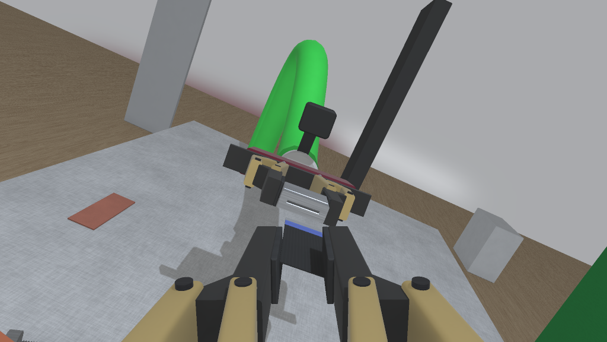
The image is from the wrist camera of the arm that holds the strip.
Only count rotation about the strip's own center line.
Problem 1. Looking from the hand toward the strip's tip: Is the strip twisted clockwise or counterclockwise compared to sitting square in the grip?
Clockwise
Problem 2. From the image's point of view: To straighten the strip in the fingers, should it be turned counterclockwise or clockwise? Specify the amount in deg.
20.4° counterclockwise
